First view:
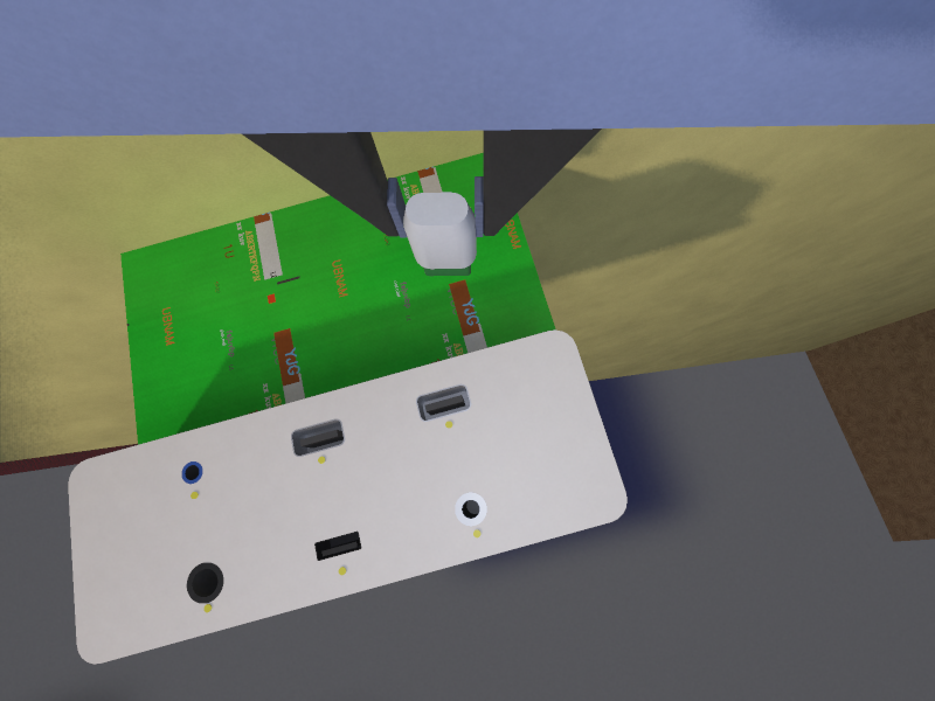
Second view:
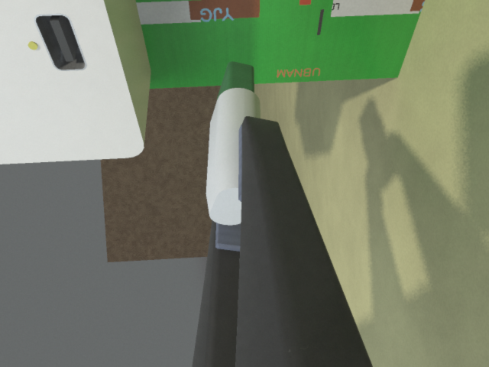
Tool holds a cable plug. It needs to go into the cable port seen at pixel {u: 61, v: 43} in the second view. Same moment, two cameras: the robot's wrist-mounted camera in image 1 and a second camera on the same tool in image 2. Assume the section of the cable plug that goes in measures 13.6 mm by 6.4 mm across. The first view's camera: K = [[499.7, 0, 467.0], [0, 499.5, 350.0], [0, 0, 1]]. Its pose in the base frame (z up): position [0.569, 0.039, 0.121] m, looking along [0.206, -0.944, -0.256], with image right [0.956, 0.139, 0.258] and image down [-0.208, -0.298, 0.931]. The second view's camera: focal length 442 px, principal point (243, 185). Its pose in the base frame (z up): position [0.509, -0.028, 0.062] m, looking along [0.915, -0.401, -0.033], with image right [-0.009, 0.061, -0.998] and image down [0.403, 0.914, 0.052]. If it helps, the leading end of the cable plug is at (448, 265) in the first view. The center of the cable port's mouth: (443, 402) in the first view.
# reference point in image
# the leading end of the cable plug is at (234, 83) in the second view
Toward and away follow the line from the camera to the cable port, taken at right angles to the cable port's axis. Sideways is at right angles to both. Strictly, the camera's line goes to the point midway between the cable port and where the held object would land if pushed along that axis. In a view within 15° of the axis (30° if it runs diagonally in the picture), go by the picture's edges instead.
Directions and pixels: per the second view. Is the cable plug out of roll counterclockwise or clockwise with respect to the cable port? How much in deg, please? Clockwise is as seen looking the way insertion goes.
clockwise, 16°

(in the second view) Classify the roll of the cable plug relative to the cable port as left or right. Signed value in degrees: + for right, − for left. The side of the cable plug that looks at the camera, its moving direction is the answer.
+16

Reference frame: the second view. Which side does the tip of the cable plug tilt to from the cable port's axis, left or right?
right

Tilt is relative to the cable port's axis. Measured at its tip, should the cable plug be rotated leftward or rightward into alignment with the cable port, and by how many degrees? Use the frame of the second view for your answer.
Leftward, 3°

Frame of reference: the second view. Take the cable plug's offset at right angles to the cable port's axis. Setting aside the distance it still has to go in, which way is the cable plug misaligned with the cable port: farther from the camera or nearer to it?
Farther

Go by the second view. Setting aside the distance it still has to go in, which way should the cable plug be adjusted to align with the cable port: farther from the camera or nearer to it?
Nearer

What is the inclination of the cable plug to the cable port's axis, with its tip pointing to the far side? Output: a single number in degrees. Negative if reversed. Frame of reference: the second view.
-2

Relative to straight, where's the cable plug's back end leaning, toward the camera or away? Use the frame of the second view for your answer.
It's leaning away from the camera.
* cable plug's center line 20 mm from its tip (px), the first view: (442, 237)
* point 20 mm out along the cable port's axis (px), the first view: (433, 390)
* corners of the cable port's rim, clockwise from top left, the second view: (33, 16), (67, 14), (86, 68), (56, 70)
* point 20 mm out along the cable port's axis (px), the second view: (43, 106)
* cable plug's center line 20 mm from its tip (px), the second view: (233, 146)
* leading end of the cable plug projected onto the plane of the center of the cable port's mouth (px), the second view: (234, 76)
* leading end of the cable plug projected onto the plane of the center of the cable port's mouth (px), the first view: (449, 269)

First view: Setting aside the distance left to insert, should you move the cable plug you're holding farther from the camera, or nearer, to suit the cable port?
Nearer

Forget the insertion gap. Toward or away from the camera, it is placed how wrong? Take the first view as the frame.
Too far away from the camera
